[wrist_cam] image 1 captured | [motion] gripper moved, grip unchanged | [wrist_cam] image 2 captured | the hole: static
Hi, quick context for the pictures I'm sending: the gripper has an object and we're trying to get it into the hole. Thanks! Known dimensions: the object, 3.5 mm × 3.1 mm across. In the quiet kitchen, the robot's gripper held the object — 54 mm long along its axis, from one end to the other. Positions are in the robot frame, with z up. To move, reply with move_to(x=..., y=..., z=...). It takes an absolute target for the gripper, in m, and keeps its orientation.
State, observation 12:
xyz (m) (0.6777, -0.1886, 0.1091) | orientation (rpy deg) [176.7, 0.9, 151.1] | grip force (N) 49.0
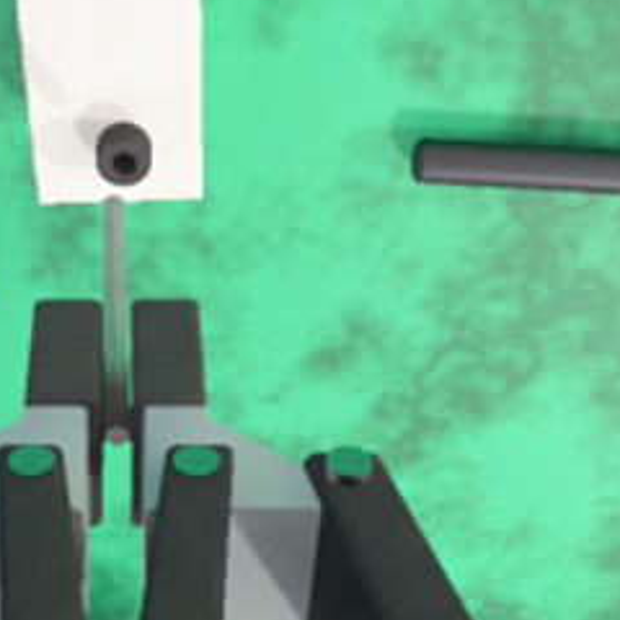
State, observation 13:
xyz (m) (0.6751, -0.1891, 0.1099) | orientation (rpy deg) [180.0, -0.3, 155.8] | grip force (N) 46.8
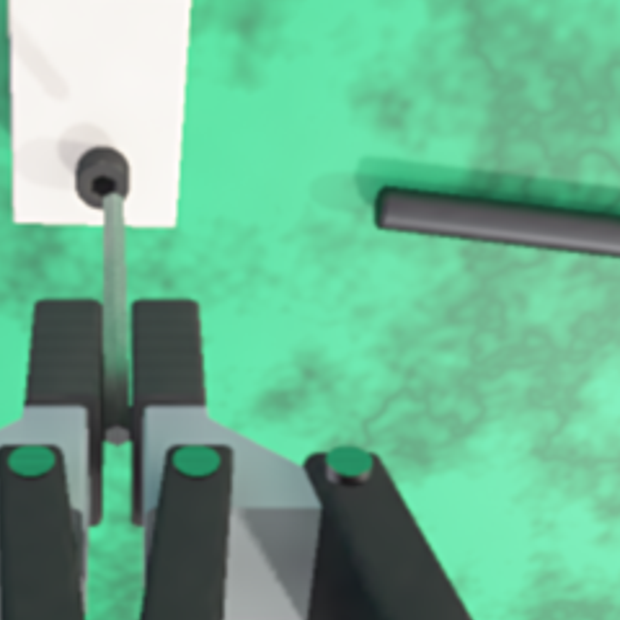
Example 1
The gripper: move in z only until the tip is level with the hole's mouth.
move_to(x=0.6751, y=-0.1891, z=0.1015)
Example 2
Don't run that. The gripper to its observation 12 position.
move_to(x=0.6777, y=-0.1886, z=0.1091)
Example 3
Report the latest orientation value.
[180.0, -0.3, 155.8]
